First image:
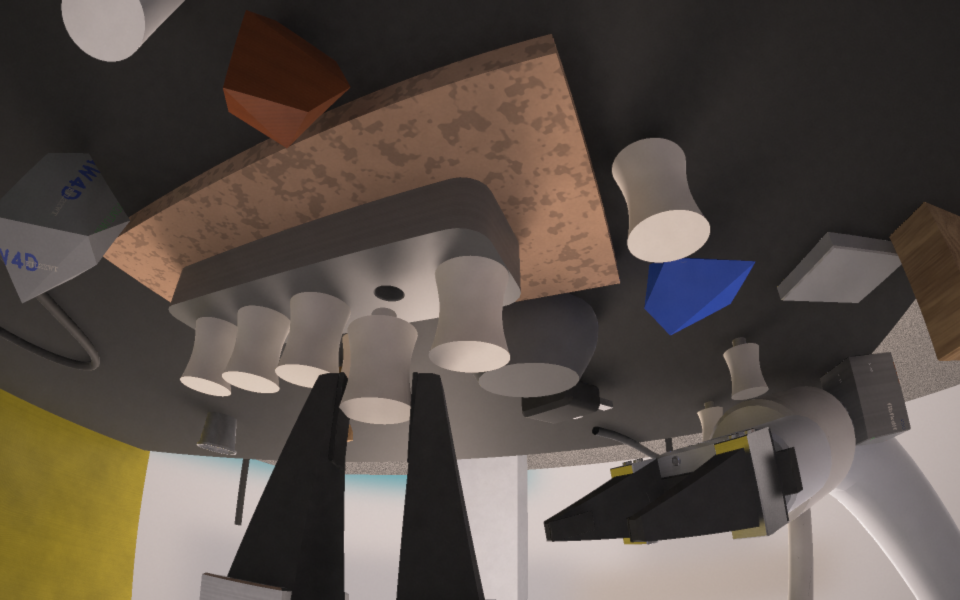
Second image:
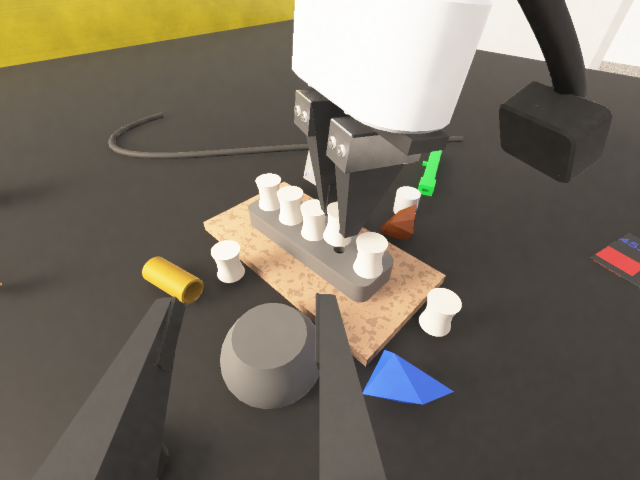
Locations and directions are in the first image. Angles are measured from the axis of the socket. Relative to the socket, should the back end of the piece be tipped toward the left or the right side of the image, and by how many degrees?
Toward the left side, 2 degrees
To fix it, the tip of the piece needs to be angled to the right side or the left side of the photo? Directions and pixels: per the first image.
It needs to be angled to the right side.
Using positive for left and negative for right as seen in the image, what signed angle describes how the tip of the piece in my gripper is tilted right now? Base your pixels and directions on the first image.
2°
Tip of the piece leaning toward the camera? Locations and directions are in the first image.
No
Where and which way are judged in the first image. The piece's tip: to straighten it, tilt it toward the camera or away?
Toward, by 5°.
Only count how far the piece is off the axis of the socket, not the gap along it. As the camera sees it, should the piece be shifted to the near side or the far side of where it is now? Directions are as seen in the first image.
the near side
